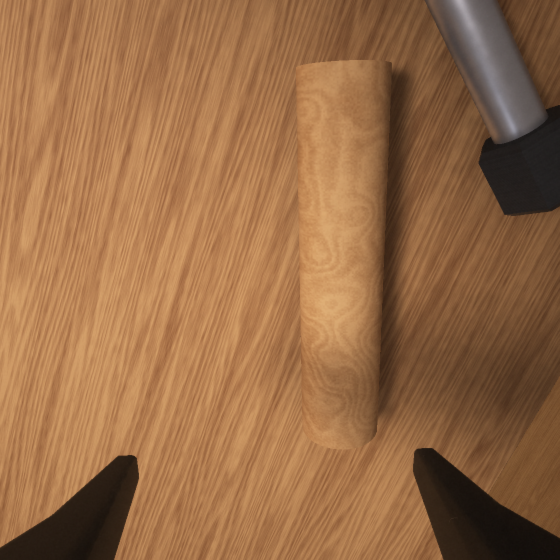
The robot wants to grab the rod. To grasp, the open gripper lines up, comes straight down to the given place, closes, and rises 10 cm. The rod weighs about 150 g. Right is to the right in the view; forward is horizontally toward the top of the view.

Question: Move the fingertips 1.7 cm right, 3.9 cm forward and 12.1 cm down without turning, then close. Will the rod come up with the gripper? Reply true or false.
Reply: true
